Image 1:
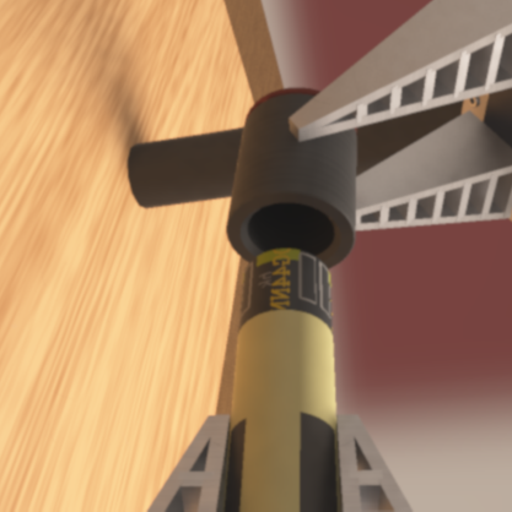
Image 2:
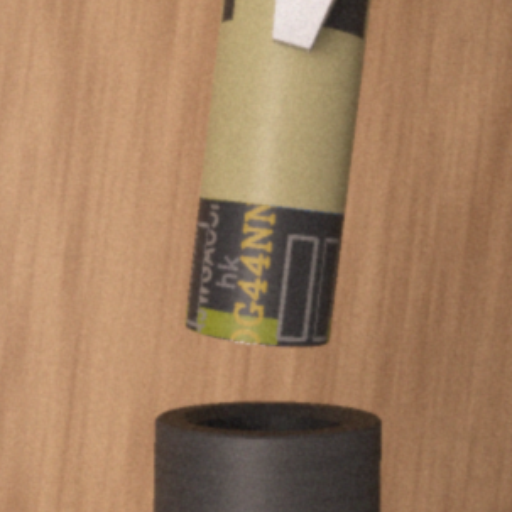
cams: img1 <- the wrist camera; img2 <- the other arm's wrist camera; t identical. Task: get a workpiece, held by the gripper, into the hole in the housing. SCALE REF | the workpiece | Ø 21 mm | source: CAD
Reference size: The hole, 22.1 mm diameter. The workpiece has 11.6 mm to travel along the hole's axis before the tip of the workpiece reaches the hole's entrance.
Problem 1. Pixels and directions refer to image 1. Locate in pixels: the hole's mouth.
[290, 236]
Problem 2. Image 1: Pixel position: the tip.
[286, 278]
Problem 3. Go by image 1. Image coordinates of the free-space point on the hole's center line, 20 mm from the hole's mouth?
[284, 302]
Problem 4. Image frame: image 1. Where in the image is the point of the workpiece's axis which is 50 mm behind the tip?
[282, 473]
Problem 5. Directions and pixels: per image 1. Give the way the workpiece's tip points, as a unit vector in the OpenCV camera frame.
[-0.01, -0.65, 0.76]
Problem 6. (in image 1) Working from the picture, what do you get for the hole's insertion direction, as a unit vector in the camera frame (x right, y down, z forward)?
[0.05, -0.73, 0.68]
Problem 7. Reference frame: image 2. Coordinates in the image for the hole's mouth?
[268, 416]
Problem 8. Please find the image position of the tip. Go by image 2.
[257, 335]
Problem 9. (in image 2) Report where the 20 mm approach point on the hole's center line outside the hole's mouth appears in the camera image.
[270, 277]
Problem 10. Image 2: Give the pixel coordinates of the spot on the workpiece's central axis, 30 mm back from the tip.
[281, 127]
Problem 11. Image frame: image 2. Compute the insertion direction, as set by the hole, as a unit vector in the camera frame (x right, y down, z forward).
[-0.01, 1.00, -0.02]
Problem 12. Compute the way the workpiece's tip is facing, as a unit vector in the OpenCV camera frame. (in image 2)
[-0.12, 0.99, 0.04]
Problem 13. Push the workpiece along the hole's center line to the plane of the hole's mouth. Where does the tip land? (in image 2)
[255, 416]
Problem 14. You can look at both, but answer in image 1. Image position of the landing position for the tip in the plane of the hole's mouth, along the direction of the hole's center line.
[290, 241]
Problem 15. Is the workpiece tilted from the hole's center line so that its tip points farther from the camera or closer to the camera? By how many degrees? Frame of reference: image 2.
Farther, 4 degrees
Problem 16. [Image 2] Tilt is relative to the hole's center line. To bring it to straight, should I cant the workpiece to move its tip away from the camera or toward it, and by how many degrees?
Tip toward the camera, 4°
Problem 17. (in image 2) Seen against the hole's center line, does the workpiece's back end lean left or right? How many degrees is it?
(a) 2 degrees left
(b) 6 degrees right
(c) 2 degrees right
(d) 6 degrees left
b
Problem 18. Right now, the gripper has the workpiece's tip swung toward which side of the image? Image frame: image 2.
Left
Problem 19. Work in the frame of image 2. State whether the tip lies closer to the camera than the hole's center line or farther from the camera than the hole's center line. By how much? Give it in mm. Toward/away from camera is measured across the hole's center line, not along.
Farther, 0.2 mm
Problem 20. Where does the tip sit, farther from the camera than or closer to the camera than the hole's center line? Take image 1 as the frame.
Farther
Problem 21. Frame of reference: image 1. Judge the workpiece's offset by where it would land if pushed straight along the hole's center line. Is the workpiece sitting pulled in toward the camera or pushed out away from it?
Pushed out away from the camera, 1.9 mm.
